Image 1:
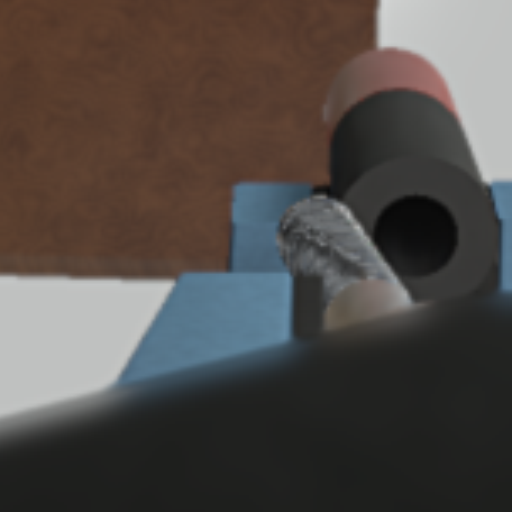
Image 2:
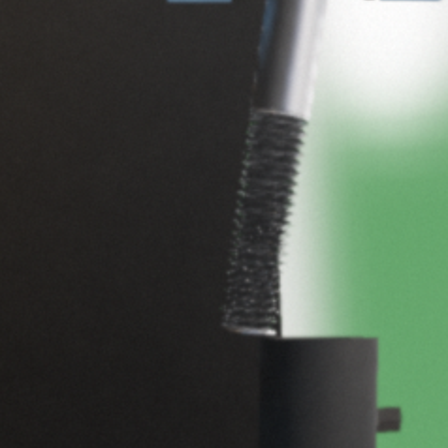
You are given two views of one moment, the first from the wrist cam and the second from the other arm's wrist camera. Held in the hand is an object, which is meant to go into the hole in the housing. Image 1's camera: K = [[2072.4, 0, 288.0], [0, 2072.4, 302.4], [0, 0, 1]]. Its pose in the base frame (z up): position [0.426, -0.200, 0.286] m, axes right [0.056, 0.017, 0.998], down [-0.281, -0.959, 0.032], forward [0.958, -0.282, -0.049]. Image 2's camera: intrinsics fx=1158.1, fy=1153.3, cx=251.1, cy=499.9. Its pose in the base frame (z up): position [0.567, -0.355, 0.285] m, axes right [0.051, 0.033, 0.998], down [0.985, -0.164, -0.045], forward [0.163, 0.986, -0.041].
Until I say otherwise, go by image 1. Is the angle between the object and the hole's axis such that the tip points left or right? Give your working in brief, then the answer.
Tip at (316, 235)
20 mm back along its center line: (366, 318)
If it were straight, that would be at (318, 315)
The difference has a component of 48.5 px right
At about 15.98 px/mm, that's 48.5 / 15.98 = 3.0 mm
Its tail end leans asin(3.0 / 20) = 9° that way, so its tip points left
=> left

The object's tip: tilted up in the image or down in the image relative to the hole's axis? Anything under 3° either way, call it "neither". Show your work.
Tip at (316, 235)
20 mm back along its center line: (366, 318)
If it were straight, that would be at (318, 315)
The difference has a component of 3.9 px down in the image
At about 15.3 px/mm, that's 3.9 / 15.3 = 0.3 mm
Its tail end leans asin(0.3 / 20) = 1° that way, so its tip points up in the image
=> neither
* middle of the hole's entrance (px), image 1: (415, 236)
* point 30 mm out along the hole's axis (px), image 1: (443, 366)
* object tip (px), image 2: (246, 332)
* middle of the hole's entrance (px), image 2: (318, 337)
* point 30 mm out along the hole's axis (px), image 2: (321, 21)
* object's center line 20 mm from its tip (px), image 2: (277, 126)
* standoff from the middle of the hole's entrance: 0.6 mm
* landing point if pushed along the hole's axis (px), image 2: (246, 337)
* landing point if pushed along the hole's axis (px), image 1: (316, 233)

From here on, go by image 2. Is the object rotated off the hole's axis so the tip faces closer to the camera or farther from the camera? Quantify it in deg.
1° farther
